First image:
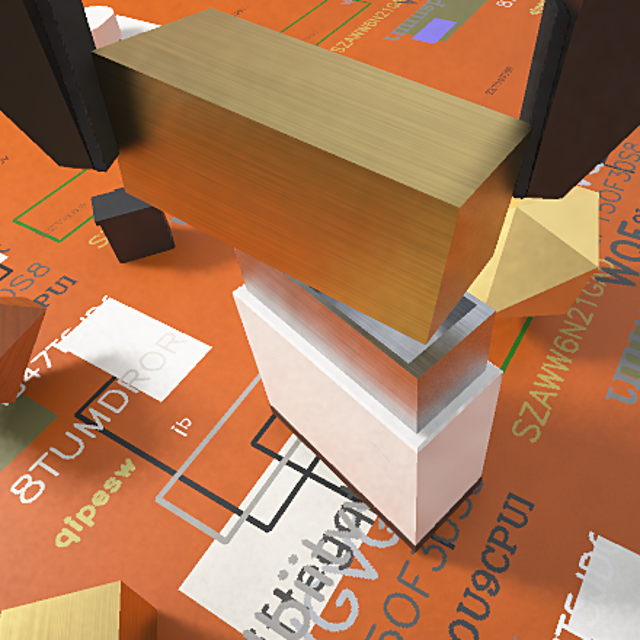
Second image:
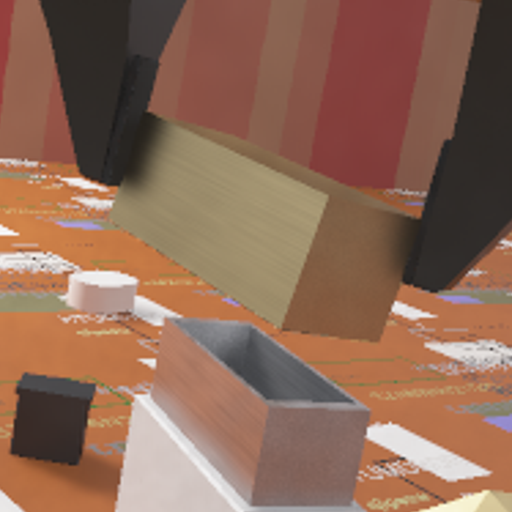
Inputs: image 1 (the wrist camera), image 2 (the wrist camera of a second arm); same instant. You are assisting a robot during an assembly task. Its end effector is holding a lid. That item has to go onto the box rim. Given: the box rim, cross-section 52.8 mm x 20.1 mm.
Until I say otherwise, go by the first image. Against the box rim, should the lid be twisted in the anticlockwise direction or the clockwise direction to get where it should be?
clockwise
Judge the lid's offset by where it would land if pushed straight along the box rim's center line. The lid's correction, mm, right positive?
6.6 mm
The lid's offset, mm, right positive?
-6.6 mm
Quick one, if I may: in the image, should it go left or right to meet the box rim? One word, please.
right
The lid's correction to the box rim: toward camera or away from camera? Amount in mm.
Away from camera, 4.4 mm.
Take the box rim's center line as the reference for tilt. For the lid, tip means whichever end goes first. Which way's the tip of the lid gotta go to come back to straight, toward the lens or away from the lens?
Away
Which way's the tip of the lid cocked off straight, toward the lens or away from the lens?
Toward
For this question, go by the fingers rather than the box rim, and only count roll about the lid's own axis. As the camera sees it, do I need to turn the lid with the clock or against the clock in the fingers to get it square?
against
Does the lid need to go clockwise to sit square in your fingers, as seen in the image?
No
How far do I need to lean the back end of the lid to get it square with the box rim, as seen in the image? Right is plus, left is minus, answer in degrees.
-8.7°
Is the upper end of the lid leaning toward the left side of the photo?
No
